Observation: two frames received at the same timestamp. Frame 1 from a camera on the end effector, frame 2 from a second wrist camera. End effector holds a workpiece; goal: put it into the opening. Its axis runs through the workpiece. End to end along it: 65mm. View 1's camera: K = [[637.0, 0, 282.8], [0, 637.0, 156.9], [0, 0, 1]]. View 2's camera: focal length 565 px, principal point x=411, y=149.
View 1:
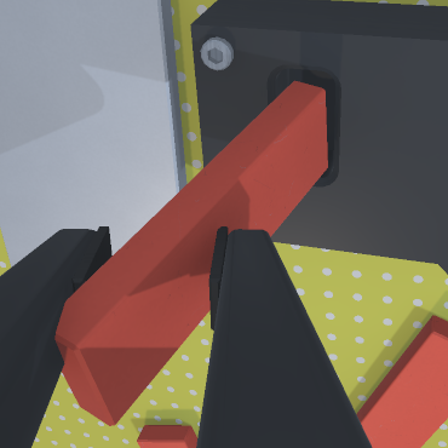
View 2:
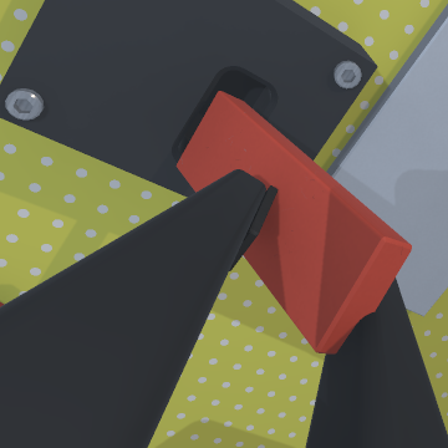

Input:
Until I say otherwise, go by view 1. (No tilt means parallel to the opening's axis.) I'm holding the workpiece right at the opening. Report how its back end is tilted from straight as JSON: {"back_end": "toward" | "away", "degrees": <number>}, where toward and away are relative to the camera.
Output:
{"back_end": "away", "degrees": 16}
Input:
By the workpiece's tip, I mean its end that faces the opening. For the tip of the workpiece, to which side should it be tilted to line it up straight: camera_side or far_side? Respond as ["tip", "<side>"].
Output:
["tip", "far_side"]
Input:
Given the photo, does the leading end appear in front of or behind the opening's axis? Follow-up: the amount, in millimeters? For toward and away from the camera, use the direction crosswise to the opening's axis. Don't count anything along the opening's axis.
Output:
3.2 mm in front
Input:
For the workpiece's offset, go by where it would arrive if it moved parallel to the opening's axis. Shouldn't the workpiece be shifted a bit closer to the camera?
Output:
No
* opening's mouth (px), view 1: x=303, y=128
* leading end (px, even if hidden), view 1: x=312, y=124
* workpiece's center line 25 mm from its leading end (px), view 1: x=242, y=200
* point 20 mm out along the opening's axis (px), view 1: x=281, y=178
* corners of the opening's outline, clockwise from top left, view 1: x=273, y=69, x=334, y=74, x=332, y=183, x=276, y=176
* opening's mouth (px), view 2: x=225, y=124
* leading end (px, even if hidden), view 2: x=210, y=133
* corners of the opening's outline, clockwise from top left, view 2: x=228, y=66, x=277, y=93, x=222, y=178, x=172, y=155
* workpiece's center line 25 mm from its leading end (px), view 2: x=255, y=181
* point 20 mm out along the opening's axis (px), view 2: x=225, y=161
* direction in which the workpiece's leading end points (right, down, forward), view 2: [-0.60, -0.40, 0.69]
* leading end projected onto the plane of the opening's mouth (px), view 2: x=210, y=128
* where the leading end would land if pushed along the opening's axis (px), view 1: x=314, y=118
